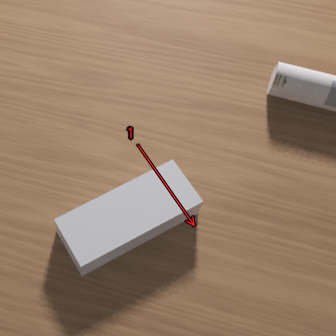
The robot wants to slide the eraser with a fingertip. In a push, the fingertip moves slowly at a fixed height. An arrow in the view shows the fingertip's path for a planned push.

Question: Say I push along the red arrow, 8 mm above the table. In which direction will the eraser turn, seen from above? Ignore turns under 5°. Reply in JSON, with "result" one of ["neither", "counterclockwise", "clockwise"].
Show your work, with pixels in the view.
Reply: The push goes from [137, 145] to [194, 225].
In the view, it goes mostly down.
The center of mass is at [128, 216].
The push's line passes right of the center of mass.
Pushing down, right of the center of mass, turns it clockwise.
Answer: {"result": "clockwise"}
